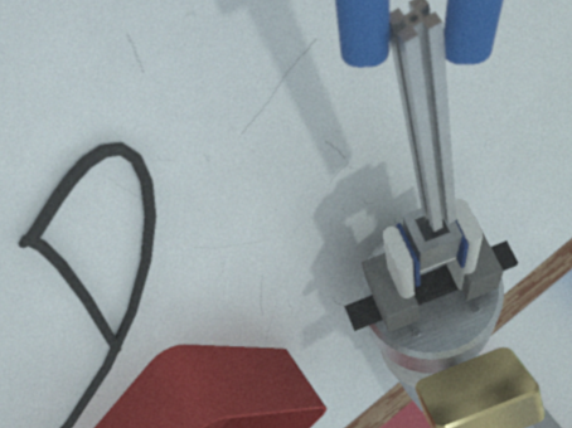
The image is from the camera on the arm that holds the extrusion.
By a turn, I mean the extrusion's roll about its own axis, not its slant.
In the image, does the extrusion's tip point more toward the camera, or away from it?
away
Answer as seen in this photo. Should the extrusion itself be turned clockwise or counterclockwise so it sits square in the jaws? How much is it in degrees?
28° clockwise
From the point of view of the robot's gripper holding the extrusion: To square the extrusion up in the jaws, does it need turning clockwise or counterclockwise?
clockwise
